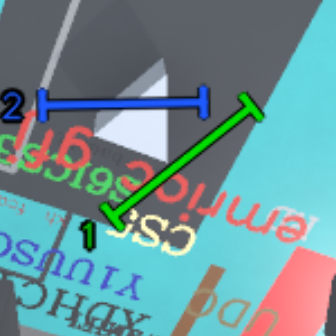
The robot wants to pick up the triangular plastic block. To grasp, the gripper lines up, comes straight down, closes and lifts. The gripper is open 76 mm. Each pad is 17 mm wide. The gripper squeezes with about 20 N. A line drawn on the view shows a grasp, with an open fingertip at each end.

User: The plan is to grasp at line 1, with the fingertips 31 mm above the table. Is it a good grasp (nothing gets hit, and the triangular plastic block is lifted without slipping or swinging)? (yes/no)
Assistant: no
